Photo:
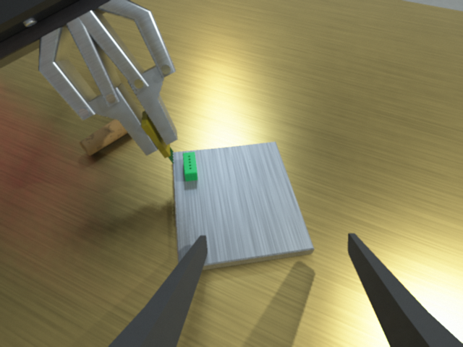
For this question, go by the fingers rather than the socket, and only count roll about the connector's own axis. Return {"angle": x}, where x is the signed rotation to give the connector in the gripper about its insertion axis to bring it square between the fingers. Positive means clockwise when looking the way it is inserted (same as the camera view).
{"angle": -10}

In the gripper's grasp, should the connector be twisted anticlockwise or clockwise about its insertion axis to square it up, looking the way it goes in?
Anticlockwise

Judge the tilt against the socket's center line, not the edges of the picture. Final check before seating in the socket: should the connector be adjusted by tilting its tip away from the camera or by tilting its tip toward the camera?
It should be adjusted by tilting its tip 7° away from the camera.

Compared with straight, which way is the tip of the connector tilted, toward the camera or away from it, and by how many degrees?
Toward the camera, 7°

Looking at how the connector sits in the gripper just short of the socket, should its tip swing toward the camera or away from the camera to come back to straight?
Its tip should swing 7° away from the camera.

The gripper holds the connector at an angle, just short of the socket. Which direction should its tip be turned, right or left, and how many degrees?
Left, 20 degrees

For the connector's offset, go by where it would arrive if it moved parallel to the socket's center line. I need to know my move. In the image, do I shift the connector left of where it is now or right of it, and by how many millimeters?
Right of it, 9.7 mm

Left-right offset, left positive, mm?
9.7 mm

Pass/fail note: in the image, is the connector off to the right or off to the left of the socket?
Off to the left
